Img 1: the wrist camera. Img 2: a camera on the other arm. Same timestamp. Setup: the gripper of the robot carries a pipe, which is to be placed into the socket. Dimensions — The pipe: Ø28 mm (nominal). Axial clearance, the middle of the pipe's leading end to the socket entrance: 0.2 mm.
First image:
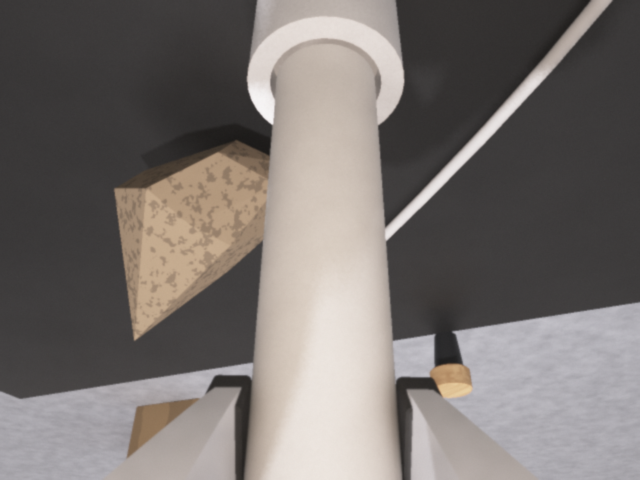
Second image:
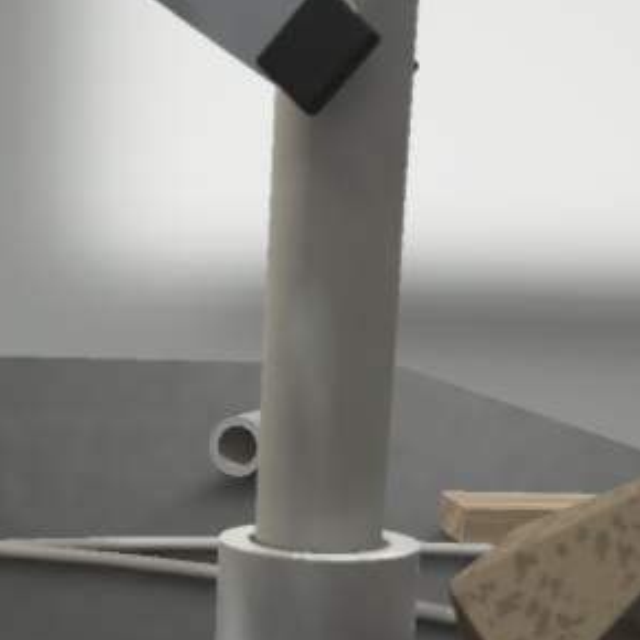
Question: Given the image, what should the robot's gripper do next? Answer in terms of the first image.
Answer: It's lined up and straight, so guide it straight in.
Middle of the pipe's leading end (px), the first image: (325, 85)
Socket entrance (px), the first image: (325, 86)
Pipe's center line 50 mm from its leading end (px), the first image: (324, 228)
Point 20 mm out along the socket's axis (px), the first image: (325, 136)
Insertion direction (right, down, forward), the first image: [0.01, -0.82, 0.57]
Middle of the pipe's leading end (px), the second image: (318, 539)
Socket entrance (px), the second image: (319, 540)
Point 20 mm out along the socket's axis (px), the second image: (324, 449)
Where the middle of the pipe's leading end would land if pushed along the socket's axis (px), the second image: (318, 540)
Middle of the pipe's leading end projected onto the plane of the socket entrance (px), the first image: (325, 85)
